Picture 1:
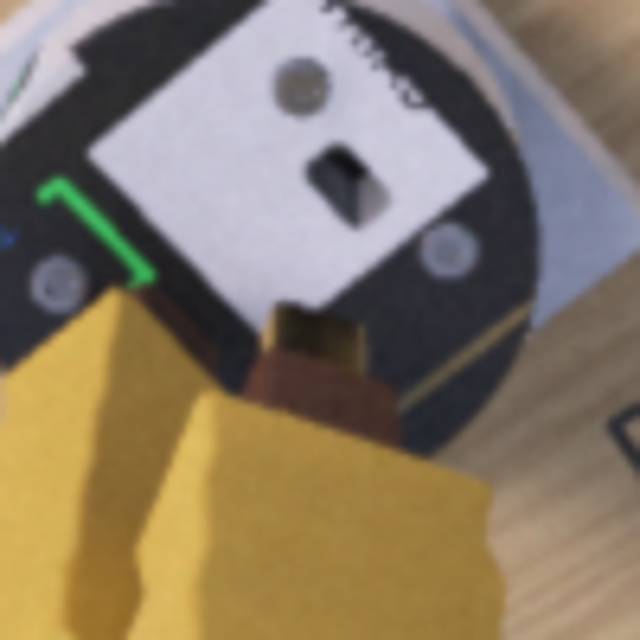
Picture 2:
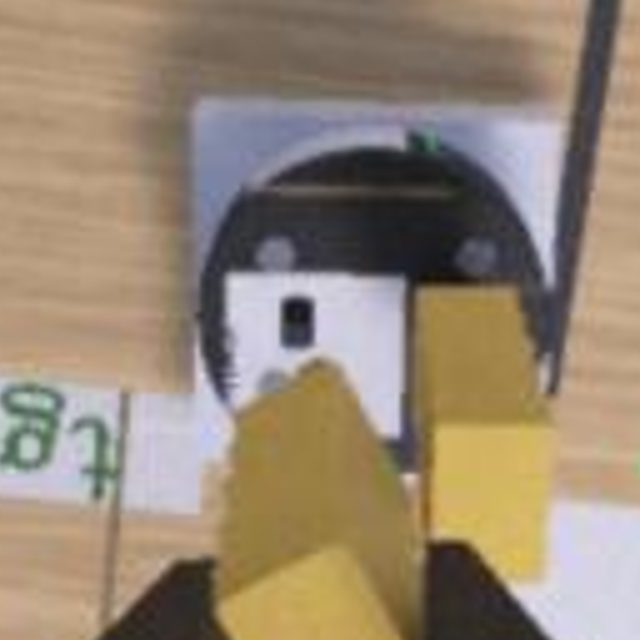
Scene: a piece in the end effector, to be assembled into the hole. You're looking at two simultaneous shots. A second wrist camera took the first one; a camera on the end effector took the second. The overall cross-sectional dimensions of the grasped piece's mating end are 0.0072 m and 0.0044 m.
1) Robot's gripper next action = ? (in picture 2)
Turn the piece 29° clockwise, as seen from its tail end. Move the piece 3.7 mm left. Then guide it straight in.
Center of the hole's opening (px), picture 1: (347, 186)
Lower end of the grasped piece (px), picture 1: (312, 334)
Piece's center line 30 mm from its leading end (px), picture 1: (314, 567)
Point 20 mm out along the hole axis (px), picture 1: (353, 285)
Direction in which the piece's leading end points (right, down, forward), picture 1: [0.01, -0.37, 0.93]
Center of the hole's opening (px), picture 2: (297, 322)
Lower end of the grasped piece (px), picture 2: (322, 385)
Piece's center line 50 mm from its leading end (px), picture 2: (326, 555)
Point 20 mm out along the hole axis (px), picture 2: (292, 372)
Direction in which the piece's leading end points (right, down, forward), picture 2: [-0.10, -0.27, 0.96]
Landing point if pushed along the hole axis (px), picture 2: (325, 325)
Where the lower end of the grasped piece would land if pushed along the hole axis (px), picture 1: (311, 211)
